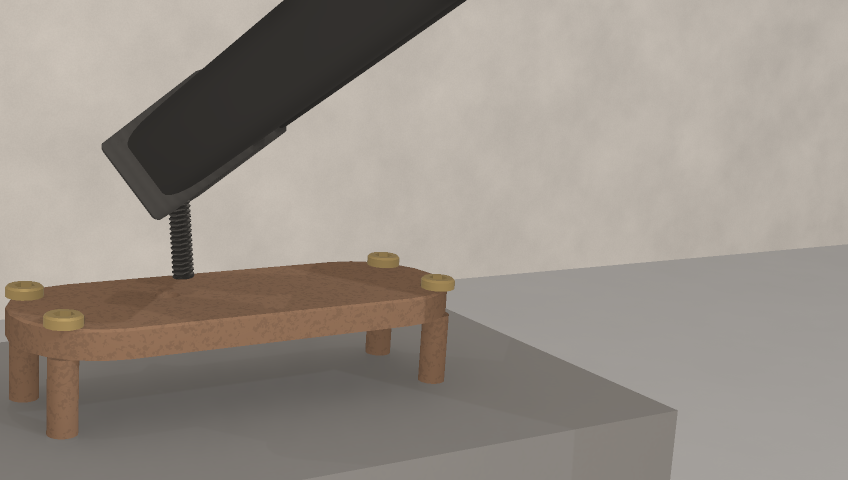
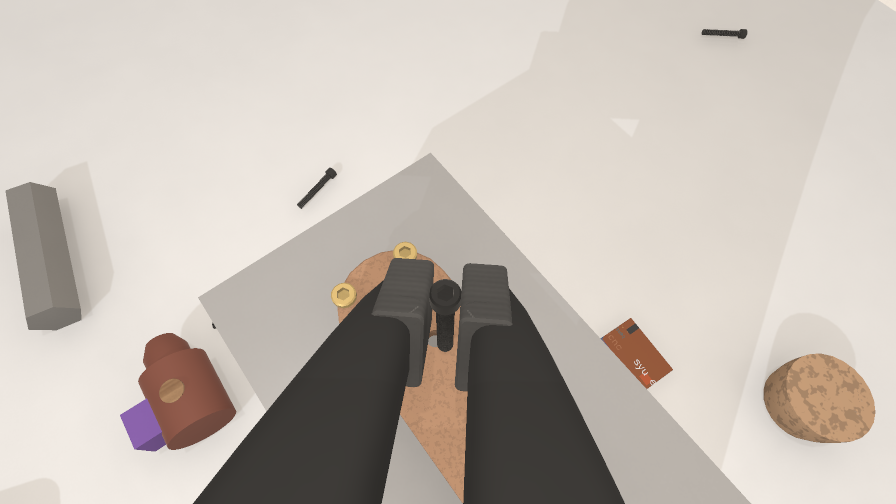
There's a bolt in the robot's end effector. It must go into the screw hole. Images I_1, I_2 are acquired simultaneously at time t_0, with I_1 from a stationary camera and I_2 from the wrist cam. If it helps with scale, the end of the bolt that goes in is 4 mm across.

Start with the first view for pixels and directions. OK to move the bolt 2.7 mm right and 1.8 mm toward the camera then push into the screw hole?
No. That move goes the wrong way. Tilt the bolt's tail end 5 deg right, pivoting on its bottom. Shift the bolt 2.7 mm left and 1.8 mm toward the camera. Then guide it straight in.
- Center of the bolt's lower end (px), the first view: [183, 277]
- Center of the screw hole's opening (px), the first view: [167, 294]
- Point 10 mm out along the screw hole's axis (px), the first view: [169, 239]
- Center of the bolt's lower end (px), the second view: [445, 344]
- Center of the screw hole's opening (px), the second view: [435, 338]
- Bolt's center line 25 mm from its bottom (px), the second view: [445, 302]
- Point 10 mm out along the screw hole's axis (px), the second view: [435, 327]
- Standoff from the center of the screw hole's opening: 2.8 mm
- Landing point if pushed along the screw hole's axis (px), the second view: [445, 347]
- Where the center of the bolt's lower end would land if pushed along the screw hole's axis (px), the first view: [182, 292]

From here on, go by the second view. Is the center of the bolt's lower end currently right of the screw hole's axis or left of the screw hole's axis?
Right

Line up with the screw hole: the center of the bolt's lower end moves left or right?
Left
